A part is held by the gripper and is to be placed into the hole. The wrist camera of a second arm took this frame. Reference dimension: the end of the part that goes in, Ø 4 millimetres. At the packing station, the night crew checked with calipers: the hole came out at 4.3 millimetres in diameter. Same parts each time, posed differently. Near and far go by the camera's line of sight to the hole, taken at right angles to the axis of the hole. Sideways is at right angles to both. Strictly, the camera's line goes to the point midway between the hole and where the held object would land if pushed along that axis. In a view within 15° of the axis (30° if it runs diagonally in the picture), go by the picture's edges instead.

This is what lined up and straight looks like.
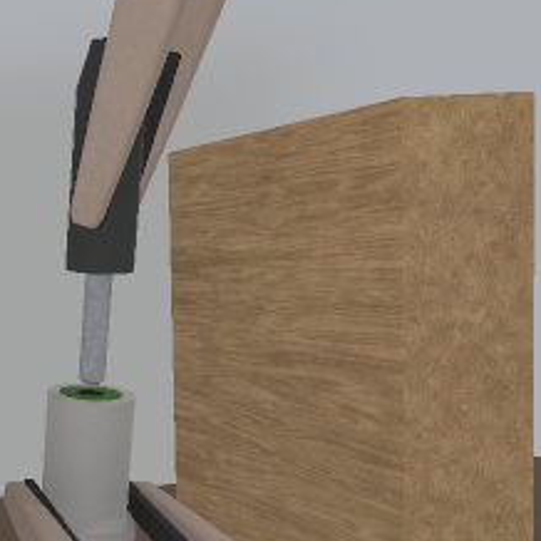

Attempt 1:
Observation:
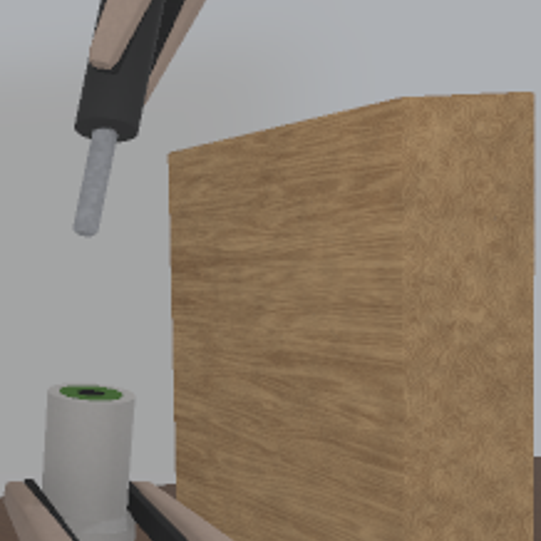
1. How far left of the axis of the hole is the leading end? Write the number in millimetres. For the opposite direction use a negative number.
2.6
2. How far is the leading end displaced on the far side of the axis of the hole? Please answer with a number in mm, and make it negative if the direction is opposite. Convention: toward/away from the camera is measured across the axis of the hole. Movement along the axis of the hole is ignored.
8.6
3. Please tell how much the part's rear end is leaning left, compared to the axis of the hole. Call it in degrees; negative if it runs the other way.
-7
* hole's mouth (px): (90, 393)
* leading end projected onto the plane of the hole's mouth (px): (75, 379)
